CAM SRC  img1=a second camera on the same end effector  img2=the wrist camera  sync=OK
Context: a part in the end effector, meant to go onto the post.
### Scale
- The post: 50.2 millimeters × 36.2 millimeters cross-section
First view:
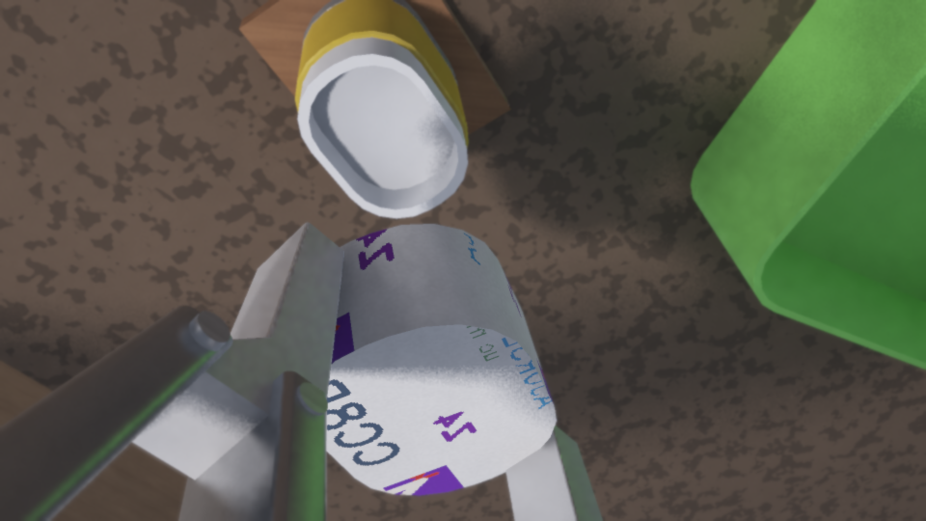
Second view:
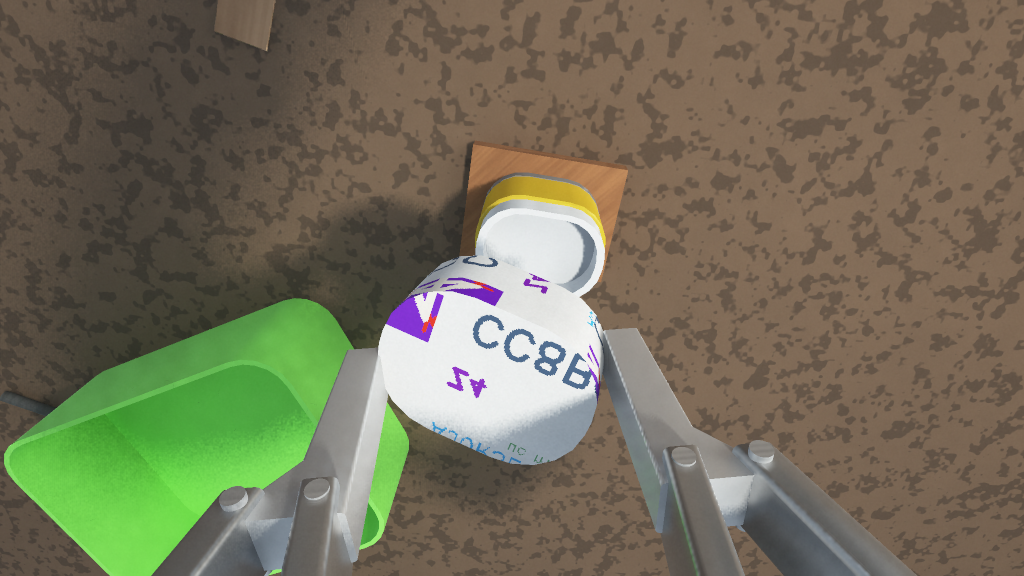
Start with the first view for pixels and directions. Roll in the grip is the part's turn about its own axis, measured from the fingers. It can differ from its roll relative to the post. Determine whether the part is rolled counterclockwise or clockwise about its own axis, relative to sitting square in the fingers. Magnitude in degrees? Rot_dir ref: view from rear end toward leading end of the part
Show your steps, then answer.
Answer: Across its leading end, its midline runs from [325, 356] to [510, 284]
Square in the fingers, that would run from [348, 373] to [491, 263]
So it's rolled about 23° clockwise
Answer: clockwise, 23°

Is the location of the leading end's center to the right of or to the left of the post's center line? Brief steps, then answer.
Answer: Leading end at [416, 321], post at [385, 142]
Gap along the axis ≈ 64.8 mm
Pushed straight on, it lands at [403, 167]
Its miss has a component of 16.0 px right
Scale that way ≈ 3.67 px/mm
Offset = 16.0 / 3.67 = 4.4 mm
Answer: right

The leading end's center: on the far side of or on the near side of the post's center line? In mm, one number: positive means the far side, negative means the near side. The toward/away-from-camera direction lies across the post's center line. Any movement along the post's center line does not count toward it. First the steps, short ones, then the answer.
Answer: The first view: leading end at [416, 321], post at [385, 142]
The second view: leading end at [507, 335], post at [539, 256]
Let g be the gap along the axis, d the offset away from the first view's camera, and s the offset to the right in the first view
s ≈ 4.3 mm
In the first view it looks 37.2 mm out along the axis: 0.46 g + 0.89 d - 0.02 s = 37.2
In the second view it looks 22.8 mm out along the axis: 0.38 g - 0.6 d + 0.71 s = 22.8
Solving: g = 65.0 mm, d = 8.3 mm
Answer: +8.3

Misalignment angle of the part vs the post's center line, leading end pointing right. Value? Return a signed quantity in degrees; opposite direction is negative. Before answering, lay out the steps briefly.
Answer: Leading end at [416, 321]
20 mm back along its center line: [432, 400]
If it were straight, that would be at [422, 390]
The difference has a component of 10.2 px right
At about 5.27 px/mm, that's 10.2 / 5.27 = 1.9 mm
Its rear end leans asin(1.9 / 20) = 5° that way, so its leading end points left
Answer: -5

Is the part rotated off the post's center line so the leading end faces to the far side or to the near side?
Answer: near side

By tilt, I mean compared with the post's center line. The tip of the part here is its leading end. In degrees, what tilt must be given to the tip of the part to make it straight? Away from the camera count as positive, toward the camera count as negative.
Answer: +9°

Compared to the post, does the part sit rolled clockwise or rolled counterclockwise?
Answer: clockwise

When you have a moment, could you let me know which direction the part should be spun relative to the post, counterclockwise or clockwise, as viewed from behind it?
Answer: Counterclockwise

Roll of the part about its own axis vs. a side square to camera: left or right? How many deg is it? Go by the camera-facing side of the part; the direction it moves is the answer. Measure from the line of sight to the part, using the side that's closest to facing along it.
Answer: left, 14°

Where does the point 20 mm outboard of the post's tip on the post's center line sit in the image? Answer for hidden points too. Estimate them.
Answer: [387, 179]

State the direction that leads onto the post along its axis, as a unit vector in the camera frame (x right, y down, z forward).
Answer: [-0.10, -0.59, 0.80]

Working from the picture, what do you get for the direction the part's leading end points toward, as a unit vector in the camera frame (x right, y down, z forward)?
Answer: [-0.20, -0.70, 0.68]

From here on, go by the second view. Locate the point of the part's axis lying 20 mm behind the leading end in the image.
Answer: [488, 372]

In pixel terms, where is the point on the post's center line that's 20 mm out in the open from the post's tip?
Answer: [539, 277]

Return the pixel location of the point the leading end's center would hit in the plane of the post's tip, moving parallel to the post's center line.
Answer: [516, 251]
